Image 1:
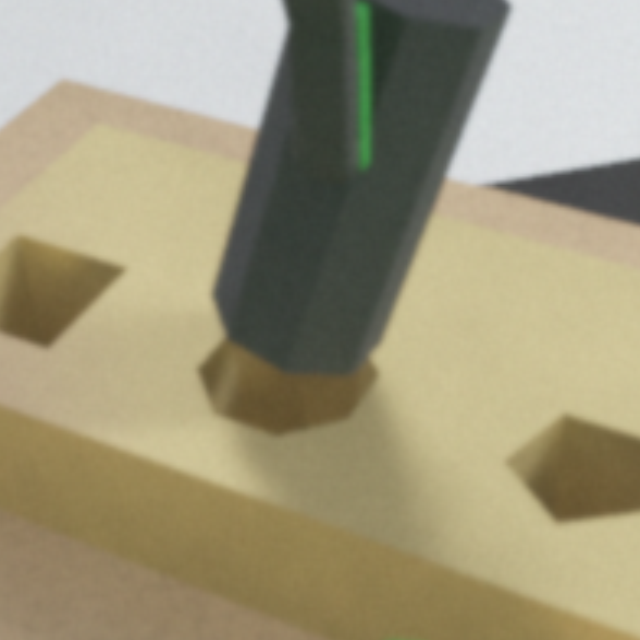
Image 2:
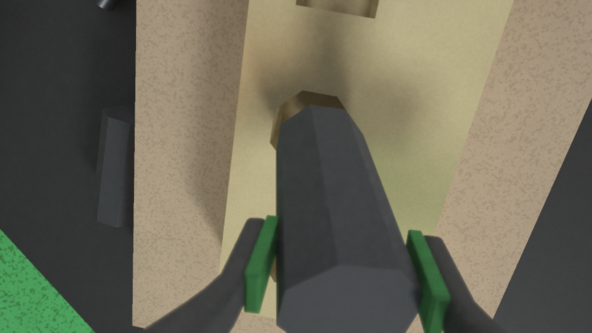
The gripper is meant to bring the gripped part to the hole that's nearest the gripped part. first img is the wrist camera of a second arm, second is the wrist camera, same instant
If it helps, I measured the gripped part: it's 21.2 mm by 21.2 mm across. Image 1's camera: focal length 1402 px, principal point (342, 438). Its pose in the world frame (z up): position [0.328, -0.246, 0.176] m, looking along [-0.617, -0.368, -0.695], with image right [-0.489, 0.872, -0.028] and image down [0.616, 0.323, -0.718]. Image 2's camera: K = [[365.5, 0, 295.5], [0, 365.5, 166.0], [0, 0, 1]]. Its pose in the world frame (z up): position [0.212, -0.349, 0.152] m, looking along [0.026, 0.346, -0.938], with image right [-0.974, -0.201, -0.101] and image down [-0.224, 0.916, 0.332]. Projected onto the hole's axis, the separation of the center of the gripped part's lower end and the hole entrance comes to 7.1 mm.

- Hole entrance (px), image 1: (287, 371)
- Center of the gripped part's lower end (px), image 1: (296, 320)
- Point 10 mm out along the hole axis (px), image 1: (283, 312)
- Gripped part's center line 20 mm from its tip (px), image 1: (340, 190)
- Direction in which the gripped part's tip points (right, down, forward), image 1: [-0.28, 0.72, 0.63]
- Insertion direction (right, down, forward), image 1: [0.03, 0.72, 0.70]
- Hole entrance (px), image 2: (312, 134)
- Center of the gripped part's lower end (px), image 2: (319, 144)
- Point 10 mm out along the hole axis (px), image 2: (309, 144)
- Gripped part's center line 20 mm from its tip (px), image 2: (328, 194)
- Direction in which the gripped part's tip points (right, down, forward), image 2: [-0.05, -0.58, 0.81]
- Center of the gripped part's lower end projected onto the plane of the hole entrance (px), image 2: (320, 137)
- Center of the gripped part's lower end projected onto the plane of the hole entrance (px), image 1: (299, 362)
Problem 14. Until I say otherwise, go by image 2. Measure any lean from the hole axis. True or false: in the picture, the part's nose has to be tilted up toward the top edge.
False
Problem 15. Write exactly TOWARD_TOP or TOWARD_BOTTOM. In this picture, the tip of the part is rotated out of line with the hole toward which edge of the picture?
TOWARD_TOP
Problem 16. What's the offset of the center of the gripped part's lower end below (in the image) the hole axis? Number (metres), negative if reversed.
0.0008
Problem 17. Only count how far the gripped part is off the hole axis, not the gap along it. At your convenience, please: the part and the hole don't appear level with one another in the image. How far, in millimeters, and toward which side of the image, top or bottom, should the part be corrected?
Toward the top, 0.8 mm
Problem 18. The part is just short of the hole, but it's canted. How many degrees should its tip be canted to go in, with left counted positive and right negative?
-8°
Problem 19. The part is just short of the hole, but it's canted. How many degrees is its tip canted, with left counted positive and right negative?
+8°
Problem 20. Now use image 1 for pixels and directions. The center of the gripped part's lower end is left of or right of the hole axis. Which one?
Right
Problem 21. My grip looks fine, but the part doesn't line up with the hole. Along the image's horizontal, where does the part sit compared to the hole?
To the right of it.
